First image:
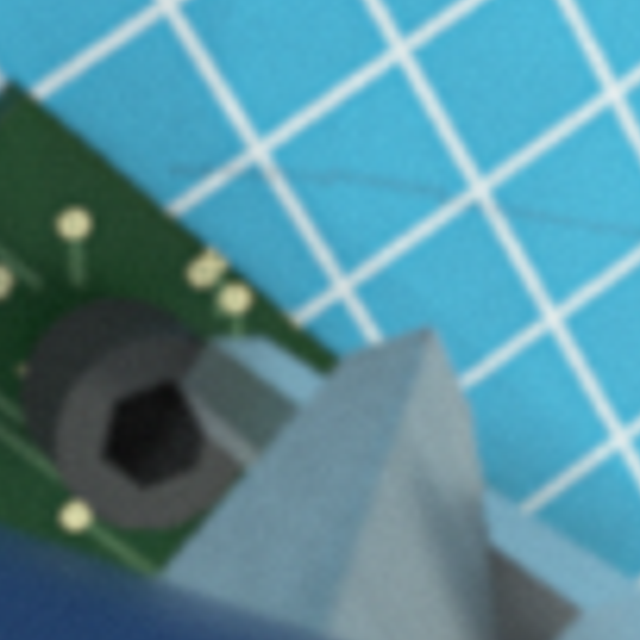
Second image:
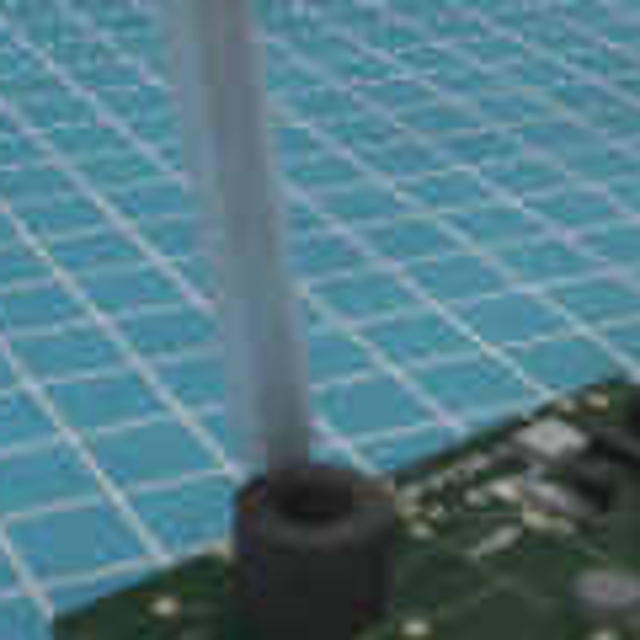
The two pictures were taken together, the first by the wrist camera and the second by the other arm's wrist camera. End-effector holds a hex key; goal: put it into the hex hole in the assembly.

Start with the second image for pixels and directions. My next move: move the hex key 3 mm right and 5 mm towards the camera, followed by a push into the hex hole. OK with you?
Not yet. Tilt the hex key's back end 8.4° right and 4.5° away from the camera, pivoting on its leading end. Twist it 21.4° counterclockwise, as seen from its back end. Then make that move, and slide it straight in.
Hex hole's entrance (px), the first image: [155, 435]
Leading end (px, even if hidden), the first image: [233, 384]
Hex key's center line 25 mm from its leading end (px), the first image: [339, 466]
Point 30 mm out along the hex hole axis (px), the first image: [317, 613]
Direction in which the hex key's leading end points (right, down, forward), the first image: [-0.28, -0.20, 0.94]
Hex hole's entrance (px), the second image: [314, 502]
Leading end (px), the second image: [278, 453]
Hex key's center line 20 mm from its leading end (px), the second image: [243, 236]
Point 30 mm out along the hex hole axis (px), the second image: [324, 142]
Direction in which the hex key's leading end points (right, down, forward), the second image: [0.14, 0.72, 0.68]
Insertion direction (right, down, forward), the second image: [-0.01, 0.78, 0.63]
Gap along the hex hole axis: 2 mm
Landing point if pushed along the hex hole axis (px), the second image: [278, 470]
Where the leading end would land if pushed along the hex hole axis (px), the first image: [225, 377]

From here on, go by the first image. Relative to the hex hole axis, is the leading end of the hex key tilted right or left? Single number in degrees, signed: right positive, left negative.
5.1

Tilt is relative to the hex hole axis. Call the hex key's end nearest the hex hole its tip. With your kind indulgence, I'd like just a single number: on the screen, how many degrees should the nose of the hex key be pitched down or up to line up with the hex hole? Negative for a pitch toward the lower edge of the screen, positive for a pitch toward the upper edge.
+8.1°

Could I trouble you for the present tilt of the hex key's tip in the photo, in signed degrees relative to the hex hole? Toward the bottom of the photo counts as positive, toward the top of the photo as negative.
+8.1°
